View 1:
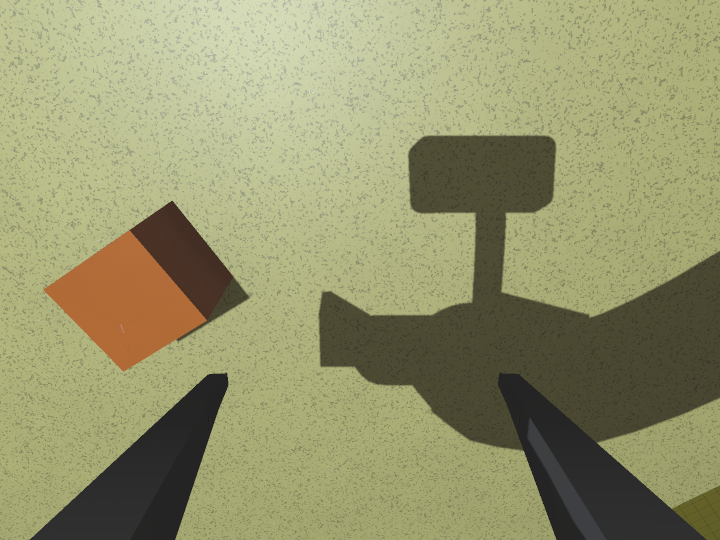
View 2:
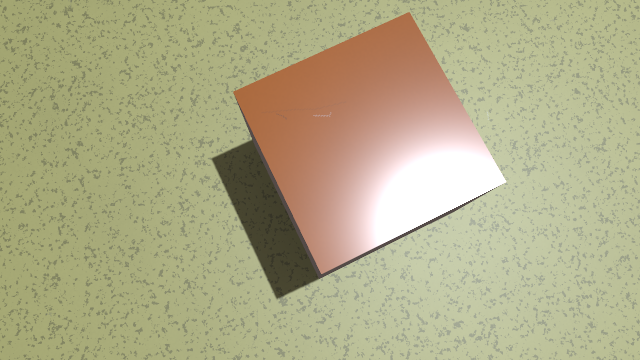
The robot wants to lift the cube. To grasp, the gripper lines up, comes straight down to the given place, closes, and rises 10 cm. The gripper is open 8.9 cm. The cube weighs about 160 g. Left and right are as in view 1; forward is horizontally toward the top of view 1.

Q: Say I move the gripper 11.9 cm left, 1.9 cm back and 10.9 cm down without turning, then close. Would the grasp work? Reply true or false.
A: true

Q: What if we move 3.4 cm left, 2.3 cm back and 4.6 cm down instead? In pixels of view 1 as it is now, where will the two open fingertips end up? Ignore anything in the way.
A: [180, 362] and [385, 362]

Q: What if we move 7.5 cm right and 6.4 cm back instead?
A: [444, 520] and [677, 519]
